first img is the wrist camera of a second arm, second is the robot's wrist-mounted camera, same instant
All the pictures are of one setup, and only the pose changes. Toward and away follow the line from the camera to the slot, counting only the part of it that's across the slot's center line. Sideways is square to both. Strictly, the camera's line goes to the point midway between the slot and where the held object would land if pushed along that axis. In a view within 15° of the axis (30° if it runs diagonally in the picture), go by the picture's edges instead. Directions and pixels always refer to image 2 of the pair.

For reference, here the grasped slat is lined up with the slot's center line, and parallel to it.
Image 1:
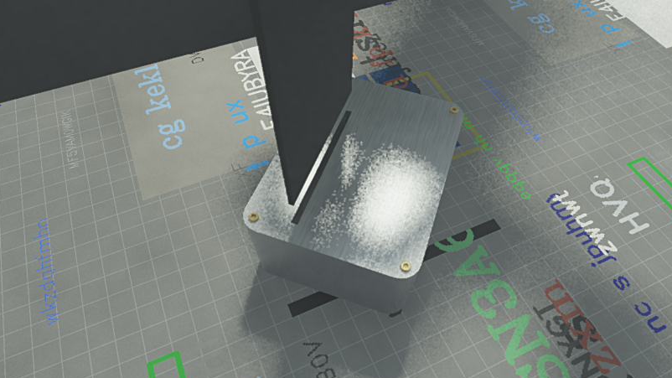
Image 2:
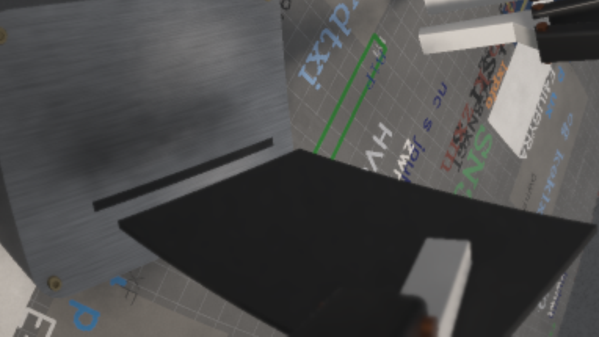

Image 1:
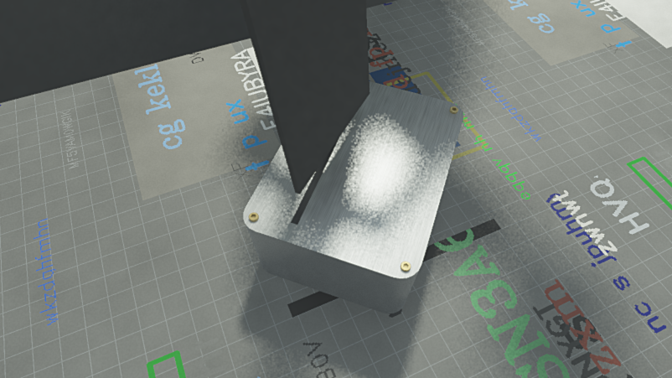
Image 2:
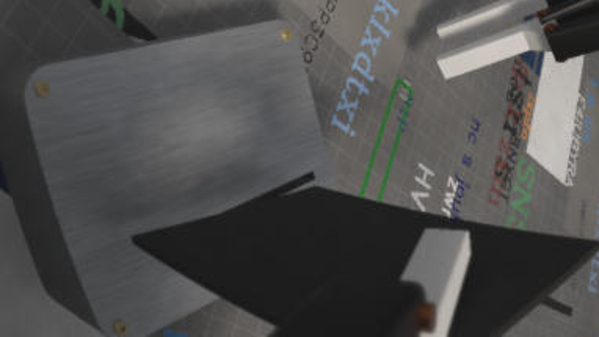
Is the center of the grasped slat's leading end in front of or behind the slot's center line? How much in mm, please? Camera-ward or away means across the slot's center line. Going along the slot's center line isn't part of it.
8.2 mm in front
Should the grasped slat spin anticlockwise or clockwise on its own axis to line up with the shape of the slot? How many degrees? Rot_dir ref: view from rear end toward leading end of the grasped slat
7° anticlockwise
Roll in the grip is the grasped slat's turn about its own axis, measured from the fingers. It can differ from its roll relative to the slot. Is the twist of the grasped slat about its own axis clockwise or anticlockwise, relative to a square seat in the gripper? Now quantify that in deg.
6° clockwise
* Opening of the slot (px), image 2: x=239, y=210
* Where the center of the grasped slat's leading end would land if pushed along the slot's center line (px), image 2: x=216, y=210
